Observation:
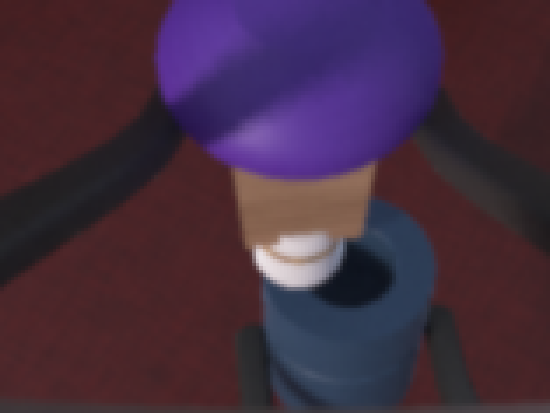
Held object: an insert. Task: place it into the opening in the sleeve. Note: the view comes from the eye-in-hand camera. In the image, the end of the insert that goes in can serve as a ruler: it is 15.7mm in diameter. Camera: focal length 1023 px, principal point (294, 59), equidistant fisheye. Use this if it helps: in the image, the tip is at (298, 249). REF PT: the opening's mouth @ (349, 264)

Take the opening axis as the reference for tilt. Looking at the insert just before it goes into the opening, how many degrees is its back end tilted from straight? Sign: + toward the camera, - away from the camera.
+4.4°
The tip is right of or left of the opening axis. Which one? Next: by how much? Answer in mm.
left, 9 mm
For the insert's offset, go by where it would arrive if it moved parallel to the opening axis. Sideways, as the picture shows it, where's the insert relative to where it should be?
Too far left
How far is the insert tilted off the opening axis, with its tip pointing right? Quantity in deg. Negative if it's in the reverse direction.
-0.4
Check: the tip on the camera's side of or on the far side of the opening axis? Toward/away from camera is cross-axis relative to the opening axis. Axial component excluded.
camera's side
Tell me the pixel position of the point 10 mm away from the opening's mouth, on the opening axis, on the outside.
(351, 236)
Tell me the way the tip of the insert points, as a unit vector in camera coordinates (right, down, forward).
[0.00, 0.62, 0.79]
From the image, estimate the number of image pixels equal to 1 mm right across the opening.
5.3
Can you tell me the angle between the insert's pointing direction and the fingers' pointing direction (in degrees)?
50.2°
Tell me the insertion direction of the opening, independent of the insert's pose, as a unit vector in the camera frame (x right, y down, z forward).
[0.00, 0.68, 0.74]
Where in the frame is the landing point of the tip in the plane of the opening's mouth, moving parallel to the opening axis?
(298, 276)
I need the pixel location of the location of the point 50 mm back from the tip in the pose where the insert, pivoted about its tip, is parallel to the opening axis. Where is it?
(298, 60)
